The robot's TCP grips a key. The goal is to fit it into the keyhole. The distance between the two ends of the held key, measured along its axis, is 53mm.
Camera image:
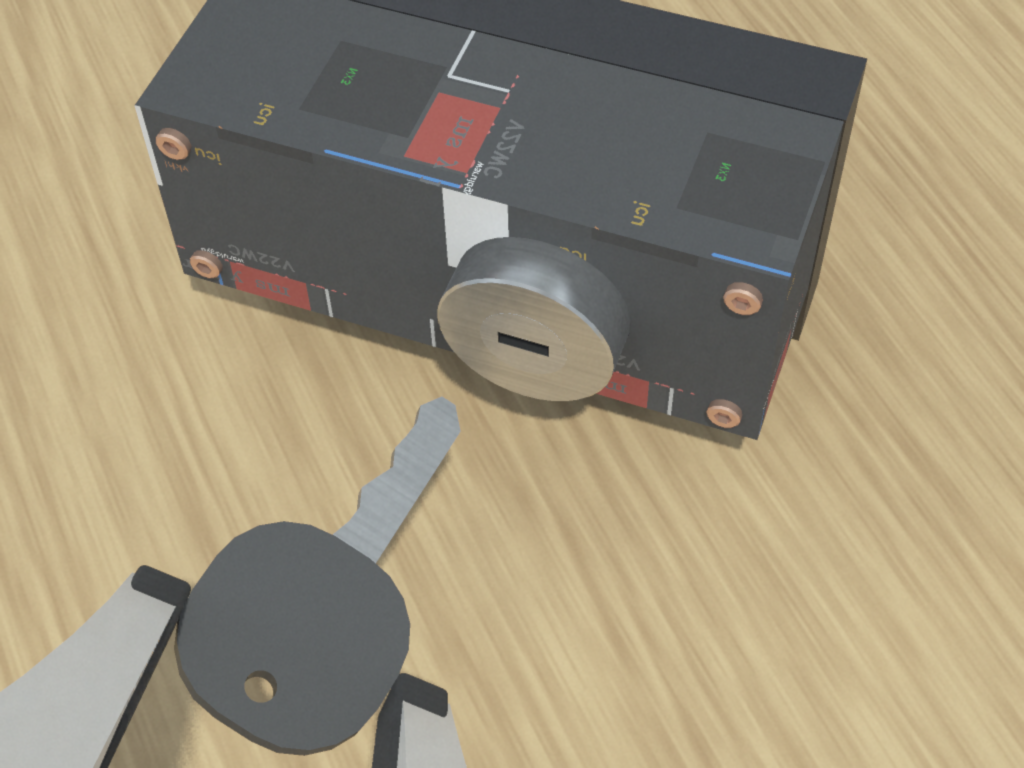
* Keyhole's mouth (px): x=523, y=344
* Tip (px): x=446, y=403
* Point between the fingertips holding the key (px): x=285, y=652
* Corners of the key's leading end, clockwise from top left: x=442, y=396, x=455, y=405, x=451, y=411, x=438, y=402
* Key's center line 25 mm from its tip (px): x=354, y=544
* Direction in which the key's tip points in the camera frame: [0.46, -0.73, 0.51]
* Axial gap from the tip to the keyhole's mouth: 15 mm
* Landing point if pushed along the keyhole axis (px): x=486, y=320
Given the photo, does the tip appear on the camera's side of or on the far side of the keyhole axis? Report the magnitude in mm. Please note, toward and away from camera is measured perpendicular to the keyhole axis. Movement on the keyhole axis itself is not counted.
2 mm to the camera's side
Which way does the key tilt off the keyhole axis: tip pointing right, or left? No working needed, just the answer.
Right
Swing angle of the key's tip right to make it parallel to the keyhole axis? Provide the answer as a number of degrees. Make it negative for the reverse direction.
-7
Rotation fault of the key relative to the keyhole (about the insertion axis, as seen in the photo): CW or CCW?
CW
